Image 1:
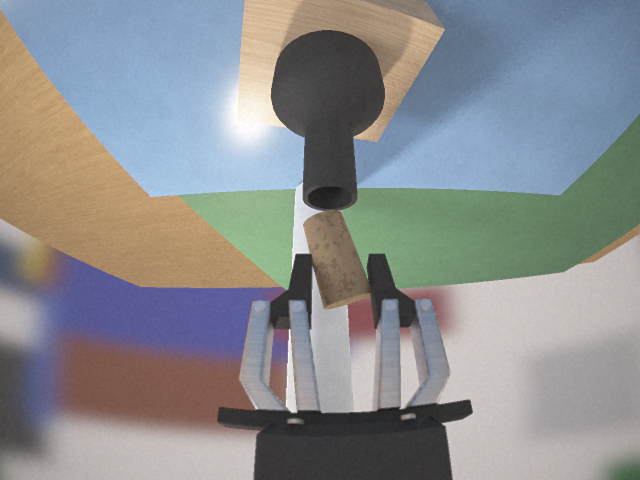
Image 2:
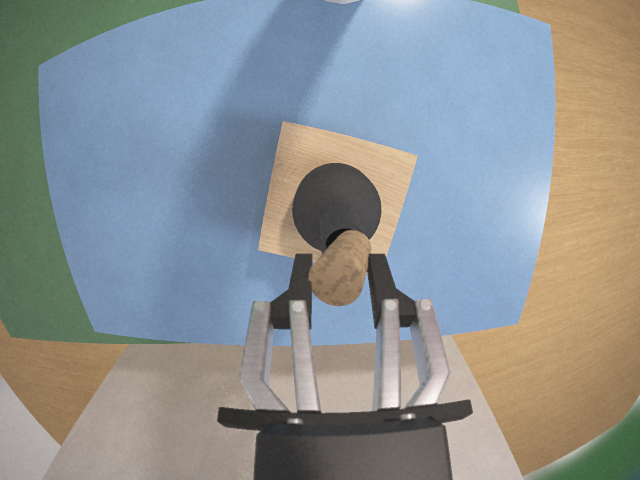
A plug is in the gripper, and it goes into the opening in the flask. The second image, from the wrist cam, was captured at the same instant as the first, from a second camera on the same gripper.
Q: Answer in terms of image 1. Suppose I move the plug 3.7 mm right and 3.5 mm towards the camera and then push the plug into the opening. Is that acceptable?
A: Not yet. Tilt the plug's back end 16° left and 2° towards the camera, pivoting on its tip. Then make that move, and guide it straight in.
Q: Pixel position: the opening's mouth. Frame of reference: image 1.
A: [330, 198]
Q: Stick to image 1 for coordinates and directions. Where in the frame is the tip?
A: [322, 220]
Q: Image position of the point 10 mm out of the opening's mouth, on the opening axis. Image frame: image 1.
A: [330, 216]
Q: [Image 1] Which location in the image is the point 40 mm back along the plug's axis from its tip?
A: [347, 297]
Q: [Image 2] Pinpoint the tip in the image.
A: [353, 248]
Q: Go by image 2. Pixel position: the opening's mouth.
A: [344, 246]
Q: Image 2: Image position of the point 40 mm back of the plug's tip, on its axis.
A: [336, 280]
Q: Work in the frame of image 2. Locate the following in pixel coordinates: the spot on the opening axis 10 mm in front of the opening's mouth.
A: [346, 253]
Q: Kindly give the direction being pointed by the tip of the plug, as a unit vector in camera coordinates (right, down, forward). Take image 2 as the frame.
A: [0.28, -0.31, 0.91]
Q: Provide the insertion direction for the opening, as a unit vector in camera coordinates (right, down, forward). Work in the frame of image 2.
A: [0.00, -0.36, 0.93]
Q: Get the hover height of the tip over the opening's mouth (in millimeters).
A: 10.6 mm
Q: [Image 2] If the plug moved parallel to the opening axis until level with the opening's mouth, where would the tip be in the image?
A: [351, 241]
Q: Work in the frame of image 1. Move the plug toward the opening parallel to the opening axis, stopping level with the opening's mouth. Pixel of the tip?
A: [322, 201]
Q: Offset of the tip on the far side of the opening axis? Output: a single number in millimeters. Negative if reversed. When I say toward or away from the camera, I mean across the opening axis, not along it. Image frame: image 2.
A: -2.6
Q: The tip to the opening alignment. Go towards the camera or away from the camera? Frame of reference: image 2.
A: Away
